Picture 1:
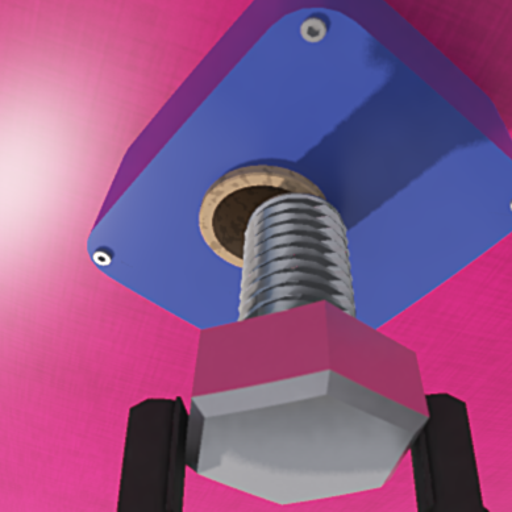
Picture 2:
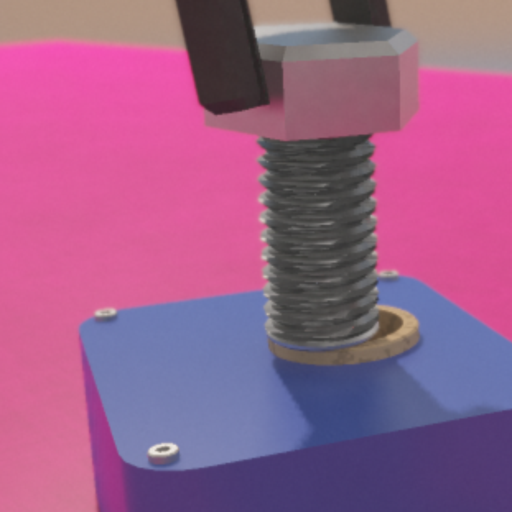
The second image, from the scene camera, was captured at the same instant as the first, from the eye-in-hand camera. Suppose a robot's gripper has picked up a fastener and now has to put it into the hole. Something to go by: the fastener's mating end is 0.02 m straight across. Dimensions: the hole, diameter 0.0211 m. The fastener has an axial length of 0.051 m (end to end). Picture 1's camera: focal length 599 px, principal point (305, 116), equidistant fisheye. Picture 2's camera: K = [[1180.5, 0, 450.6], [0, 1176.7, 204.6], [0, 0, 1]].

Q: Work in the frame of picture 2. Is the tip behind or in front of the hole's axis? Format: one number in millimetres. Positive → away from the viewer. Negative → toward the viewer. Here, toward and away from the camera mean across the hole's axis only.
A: -5.1
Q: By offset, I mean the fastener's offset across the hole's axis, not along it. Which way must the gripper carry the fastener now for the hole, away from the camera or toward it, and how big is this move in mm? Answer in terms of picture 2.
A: Away from the camera, 5.1 mm.
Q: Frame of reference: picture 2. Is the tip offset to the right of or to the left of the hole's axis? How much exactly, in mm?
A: 3.6 mm left
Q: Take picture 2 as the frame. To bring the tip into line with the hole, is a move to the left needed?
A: no
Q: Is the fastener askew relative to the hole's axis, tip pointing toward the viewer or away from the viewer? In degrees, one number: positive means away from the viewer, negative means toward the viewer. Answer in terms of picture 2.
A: 3
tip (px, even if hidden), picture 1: (295, 230)
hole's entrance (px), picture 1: (264, 227)
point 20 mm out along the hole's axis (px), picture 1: (257, 302)
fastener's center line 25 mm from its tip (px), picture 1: (297, 323)
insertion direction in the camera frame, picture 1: [0.01, -0.51, 0.86]
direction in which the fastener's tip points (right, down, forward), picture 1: [-0.03, -0.46, 0.89]
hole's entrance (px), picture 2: (343, 325)
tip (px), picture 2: (322, 331)
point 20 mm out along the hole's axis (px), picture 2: (337, 214)
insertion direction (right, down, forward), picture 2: [0.03, 0.98, 0.21]
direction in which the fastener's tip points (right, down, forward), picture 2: [0.00, 0.97, 0.26]
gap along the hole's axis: 0.7 mm
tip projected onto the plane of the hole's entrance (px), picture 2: (322, 335)
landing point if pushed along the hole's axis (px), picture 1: (296, 228)
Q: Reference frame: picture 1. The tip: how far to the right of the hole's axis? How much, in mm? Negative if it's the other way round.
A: 6.3
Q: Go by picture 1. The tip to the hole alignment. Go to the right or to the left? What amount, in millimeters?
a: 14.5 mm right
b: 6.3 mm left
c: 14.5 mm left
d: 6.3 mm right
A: b
